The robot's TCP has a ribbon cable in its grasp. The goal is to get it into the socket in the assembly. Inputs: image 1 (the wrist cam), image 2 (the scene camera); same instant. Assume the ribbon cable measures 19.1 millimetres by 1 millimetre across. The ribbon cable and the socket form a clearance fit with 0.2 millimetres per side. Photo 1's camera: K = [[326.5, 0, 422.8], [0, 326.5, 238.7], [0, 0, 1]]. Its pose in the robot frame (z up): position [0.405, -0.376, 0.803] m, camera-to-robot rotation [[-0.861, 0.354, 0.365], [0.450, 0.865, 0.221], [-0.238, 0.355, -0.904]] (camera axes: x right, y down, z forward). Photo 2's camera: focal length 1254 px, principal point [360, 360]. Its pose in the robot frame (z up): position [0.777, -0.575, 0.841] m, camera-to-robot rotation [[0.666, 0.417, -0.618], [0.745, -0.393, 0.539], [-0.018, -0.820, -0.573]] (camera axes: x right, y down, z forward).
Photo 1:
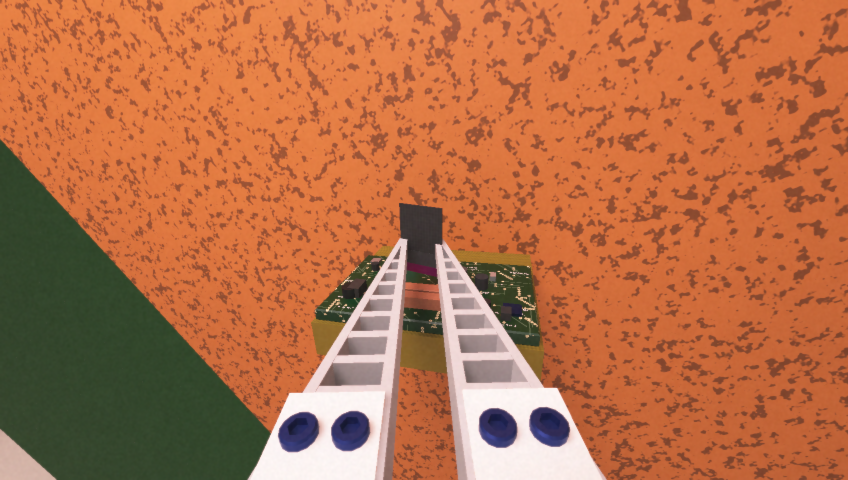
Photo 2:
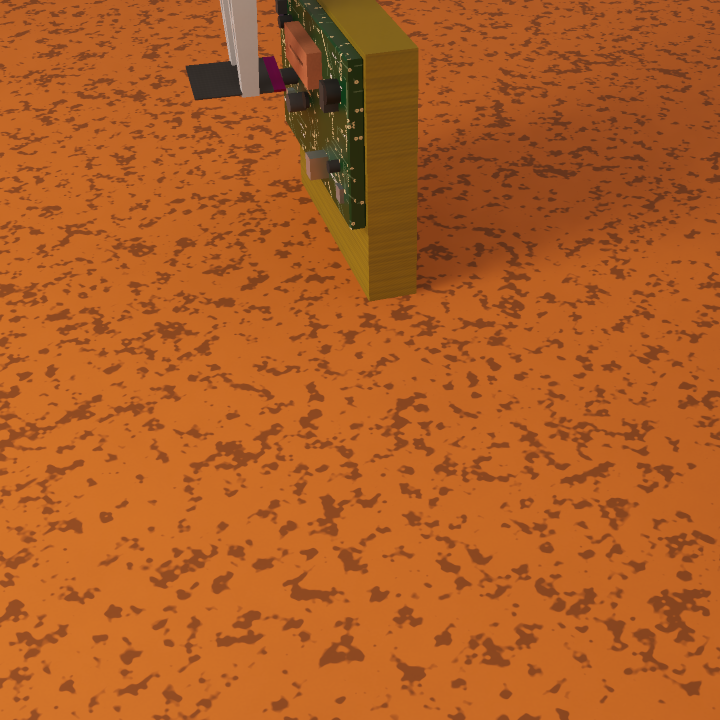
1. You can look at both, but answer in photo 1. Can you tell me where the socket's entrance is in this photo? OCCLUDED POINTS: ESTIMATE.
[425, 291]
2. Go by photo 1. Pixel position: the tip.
[421, 272]
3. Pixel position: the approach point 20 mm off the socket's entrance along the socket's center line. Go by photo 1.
[423, 247]
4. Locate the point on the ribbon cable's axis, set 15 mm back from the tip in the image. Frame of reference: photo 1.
[420, 240]
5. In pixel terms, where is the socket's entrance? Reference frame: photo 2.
[295, 55]
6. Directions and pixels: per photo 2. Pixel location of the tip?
[280, 73]
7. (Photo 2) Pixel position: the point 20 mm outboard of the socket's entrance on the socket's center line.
[236, 63]
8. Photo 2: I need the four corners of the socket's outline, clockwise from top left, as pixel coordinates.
[288, 43], [302, 64], [303, 68], [288, 47]
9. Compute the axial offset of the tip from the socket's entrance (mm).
6.2
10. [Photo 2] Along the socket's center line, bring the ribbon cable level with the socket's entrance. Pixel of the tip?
[298, 71]
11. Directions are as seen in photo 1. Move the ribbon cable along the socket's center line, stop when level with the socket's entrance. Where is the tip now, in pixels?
[421, 285]
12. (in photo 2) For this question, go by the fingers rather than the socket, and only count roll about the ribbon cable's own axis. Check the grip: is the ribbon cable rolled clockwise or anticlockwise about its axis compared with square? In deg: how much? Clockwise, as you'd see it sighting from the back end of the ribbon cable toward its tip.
27 degrees clockwise
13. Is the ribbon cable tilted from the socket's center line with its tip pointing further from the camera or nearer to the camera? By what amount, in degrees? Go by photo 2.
1 degree nearer
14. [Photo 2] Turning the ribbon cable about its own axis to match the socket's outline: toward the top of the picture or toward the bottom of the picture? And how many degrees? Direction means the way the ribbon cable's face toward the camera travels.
13 degrees up
